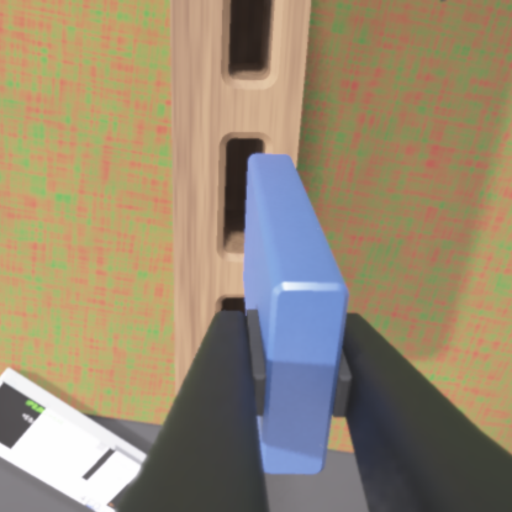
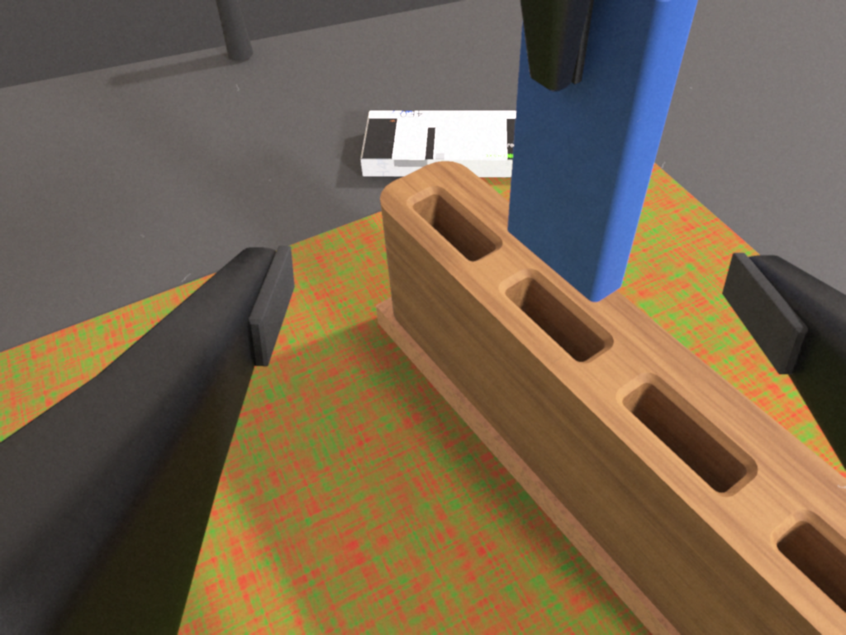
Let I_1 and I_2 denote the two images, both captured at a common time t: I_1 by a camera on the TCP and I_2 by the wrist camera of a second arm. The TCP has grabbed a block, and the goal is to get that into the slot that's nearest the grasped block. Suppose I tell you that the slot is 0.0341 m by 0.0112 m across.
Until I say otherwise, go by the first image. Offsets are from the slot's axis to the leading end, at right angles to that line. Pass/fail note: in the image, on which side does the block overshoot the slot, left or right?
Right
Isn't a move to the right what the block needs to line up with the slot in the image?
No
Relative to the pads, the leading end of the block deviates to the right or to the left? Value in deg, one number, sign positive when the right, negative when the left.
0
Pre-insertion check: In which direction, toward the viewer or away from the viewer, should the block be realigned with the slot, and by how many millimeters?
Away from the viewer, 2.3 mm
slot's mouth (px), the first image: (243, 200)
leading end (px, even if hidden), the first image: (266, 222)
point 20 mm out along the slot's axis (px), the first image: (246, 222)
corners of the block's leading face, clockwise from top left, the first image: (251, 156), (289, 156), (279, 281), (245, 280)
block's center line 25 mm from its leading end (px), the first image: (274, 259)
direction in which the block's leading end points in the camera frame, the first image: [0.01, -0.52, 0.85]
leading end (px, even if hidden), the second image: (561, 257)
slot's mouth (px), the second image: (554, 313)
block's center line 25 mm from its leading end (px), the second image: (574, 181)
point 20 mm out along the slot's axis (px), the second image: (561, 266)
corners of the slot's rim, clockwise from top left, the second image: (502, 287), (530, 270), (609, 341), (580, 360)
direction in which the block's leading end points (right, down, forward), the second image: [0.04, 0.63, 0.78]
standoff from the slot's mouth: 29.2 mm
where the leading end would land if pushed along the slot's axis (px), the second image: (550, 327)
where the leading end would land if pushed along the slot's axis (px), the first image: (259, 189)
